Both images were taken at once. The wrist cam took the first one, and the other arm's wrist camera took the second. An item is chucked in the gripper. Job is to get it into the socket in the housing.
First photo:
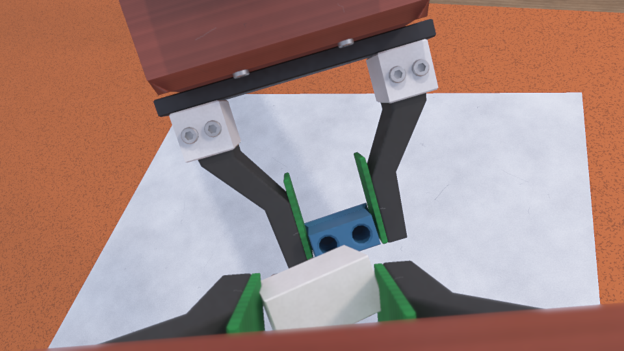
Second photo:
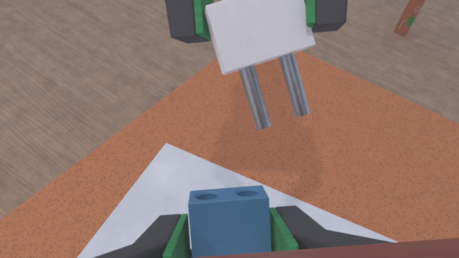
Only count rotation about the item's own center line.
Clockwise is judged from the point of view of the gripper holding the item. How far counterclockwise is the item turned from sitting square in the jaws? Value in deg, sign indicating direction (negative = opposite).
15.9
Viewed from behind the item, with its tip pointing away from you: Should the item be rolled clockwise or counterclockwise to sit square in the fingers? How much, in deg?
clockwise, 15.9°
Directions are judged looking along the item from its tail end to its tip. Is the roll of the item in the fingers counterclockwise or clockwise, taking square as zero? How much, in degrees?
counterclockwise, 15.9°
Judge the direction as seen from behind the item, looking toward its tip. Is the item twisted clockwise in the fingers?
no
